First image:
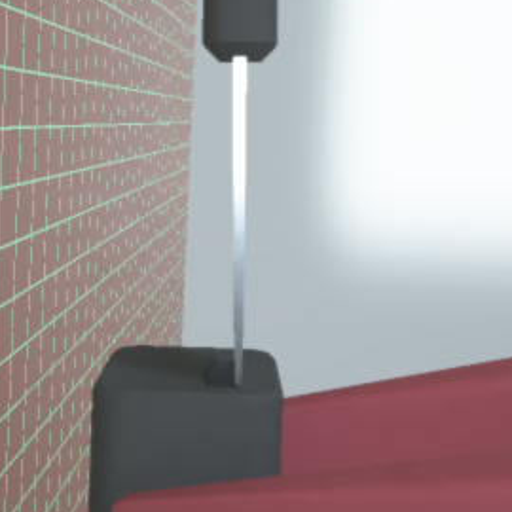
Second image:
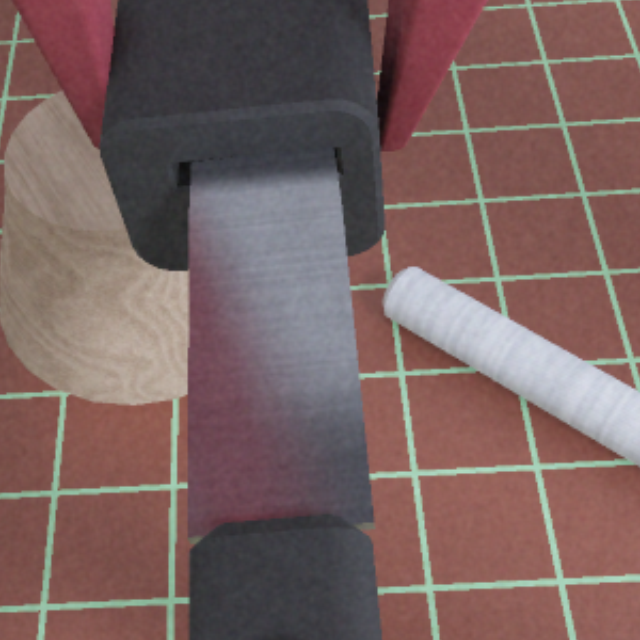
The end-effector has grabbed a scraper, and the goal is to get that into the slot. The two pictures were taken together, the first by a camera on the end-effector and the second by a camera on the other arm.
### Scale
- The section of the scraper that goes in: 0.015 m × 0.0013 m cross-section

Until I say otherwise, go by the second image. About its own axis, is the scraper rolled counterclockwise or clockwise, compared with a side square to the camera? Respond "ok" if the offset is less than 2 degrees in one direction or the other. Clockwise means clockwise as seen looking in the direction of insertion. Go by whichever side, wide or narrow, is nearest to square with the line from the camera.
Counterclockwise
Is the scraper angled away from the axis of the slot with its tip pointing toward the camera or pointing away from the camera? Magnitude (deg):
Toward, 1 degree
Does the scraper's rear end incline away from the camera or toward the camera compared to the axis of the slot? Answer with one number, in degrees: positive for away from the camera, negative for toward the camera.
1
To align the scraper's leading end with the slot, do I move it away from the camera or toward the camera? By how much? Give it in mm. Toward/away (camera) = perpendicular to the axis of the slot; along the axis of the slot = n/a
Away, 2.5 mm
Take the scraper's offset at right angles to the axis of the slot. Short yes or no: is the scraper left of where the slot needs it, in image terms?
No
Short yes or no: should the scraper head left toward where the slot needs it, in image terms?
Yes
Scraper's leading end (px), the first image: (238, 369)
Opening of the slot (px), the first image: (220, 370)
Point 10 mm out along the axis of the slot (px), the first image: (222, 296)
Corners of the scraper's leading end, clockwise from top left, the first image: (236, 356), (240, 356), (240, 385), (235, 385)
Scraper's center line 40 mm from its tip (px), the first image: (239, 70)
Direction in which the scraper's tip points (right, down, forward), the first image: [0.00, 1.00, 0.02]
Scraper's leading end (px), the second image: (262, 156)
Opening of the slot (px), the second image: (255, 170)
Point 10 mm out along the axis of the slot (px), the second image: (254, 244)
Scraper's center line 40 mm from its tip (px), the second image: (280, 518)
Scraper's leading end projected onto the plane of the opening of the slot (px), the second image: (262, 153)
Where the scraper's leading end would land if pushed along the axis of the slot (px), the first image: (238, 372)
